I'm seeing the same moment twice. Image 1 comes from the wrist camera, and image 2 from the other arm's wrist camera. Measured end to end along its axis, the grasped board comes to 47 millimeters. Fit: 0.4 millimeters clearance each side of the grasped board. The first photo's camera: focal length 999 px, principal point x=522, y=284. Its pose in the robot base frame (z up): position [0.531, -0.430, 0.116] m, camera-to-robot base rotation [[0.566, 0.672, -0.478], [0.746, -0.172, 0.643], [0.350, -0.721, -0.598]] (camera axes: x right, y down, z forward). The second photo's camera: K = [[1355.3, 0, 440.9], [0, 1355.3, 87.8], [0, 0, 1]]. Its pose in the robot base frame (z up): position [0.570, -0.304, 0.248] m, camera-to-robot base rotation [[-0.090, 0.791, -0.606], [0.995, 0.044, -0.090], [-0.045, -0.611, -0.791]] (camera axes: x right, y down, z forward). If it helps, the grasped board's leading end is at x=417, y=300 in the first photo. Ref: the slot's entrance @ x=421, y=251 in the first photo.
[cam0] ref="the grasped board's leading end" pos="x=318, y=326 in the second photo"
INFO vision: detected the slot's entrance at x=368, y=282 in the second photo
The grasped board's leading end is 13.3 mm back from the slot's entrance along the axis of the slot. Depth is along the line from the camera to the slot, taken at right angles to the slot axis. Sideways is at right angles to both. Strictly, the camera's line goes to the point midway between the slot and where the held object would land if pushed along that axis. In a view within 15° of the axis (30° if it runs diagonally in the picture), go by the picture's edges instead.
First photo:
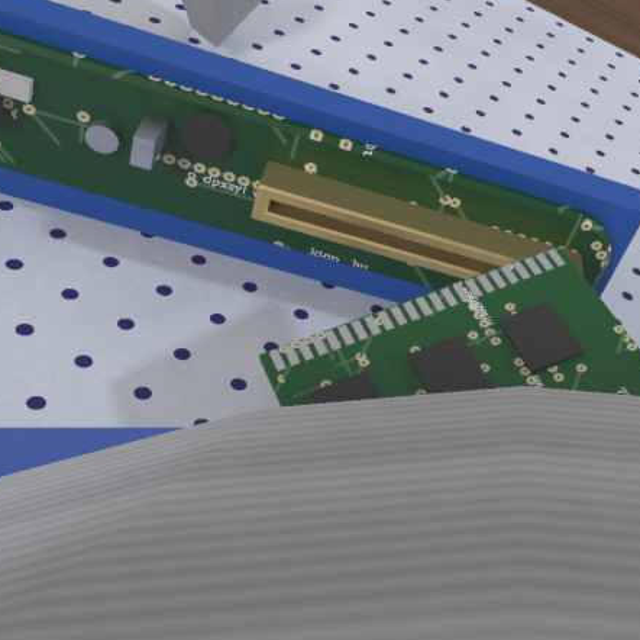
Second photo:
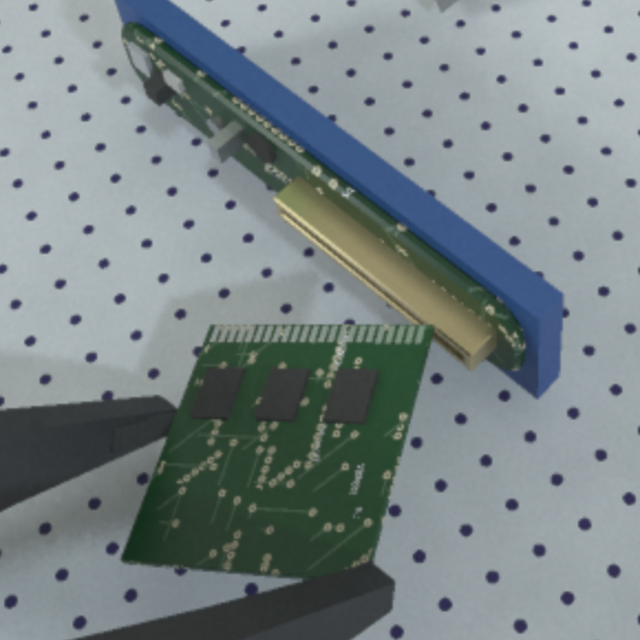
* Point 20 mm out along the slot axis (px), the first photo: x=410, y=337
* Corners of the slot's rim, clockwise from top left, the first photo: x=269, y=200, x=566, y=287, x=561, y=297, x=266, y=212

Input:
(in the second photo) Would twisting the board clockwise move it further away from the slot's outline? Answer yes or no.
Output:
No

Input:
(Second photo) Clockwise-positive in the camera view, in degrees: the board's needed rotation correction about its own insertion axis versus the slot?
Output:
20°
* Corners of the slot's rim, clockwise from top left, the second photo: x=281, y=209, x=462, y=355, x=463, y=361, x=282, y=215
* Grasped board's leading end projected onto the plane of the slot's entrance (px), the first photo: x=424, y=244

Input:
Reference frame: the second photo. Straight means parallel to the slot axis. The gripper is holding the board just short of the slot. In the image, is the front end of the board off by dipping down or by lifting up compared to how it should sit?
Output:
up

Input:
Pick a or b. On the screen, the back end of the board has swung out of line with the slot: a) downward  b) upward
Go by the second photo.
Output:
a
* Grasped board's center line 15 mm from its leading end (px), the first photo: x=462, y=373
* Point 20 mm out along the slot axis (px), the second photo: x=293, y=353

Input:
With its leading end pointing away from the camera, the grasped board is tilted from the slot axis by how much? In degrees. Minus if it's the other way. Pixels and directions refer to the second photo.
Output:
16

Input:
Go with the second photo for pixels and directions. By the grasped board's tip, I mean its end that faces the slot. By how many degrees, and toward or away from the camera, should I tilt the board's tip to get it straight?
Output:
16 degrees, toward the camera.
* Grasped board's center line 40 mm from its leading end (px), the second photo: x=251, y=530
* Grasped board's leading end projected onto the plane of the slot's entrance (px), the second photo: x=368, y=278

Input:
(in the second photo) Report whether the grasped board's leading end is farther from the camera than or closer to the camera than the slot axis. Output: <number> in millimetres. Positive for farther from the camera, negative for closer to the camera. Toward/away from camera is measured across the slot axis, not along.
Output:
-1

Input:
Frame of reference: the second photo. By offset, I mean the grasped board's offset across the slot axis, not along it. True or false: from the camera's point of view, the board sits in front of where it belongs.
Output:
True
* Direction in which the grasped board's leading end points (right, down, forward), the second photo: [0.23, -0.75, 0.62]
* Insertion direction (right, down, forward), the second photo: [0.67, -0.60, 0.43]
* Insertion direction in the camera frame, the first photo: [0.00, -0.64, 0.77]

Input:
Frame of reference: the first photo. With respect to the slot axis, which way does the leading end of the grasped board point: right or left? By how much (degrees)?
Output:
Left, 29°

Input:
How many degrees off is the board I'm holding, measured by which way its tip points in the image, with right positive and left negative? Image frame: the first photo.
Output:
-29°
